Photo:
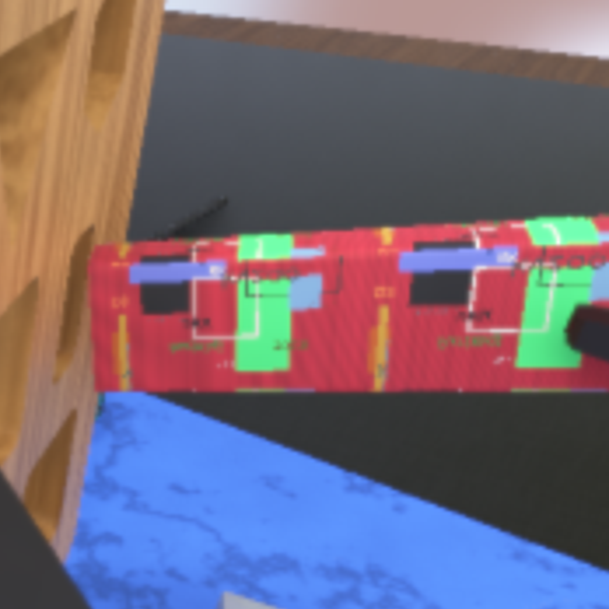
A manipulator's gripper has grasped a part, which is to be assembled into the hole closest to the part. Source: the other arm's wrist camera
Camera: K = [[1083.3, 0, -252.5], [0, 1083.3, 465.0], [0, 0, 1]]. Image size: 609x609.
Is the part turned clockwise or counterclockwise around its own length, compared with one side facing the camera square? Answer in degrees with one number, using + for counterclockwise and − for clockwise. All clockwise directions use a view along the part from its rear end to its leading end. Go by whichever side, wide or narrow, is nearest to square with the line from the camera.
23
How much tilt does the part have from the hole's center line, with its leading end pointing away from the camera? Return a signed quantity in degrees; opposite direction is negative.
-3
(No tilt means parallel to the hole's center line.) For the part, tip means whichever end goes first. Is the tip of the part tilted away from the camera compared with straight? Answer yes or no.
no
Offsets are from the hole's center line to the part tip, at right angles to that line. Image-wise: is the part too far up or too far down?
Too far down
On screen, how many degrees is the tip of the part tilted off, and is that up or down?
13°, down
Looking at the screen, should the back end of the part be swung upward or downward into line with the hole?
downward
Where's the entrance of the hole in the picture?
(73, 306)
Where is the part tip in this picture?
(95, 319)
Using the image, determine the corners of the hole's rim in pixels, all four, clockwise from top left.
(95, 218), (74, 359), (51, 390), (71, 245)
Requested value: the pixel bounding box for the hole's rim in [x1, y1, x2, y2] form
[51, 218, 95, 390]
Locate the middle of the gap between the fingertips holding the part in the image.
(569, 299)
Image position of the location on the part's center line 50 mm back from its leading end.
(341, 312)
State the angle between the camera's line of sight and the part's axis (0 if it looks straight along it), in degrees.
82°
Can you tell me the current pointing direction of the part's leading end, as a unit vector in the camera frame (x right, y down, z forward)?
[-0.90, -0.03, 0.43]
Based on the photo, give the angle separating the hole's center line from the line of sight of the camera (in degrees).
78°
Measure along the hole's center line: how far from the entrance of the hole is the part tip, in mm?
5.8 mm
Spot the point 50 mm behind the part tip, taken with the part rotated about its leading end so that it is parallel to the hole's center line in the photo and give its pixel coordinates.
(332, 367)
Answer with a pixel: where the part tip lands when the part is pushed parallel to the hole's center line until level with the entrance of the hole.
(70, 314)
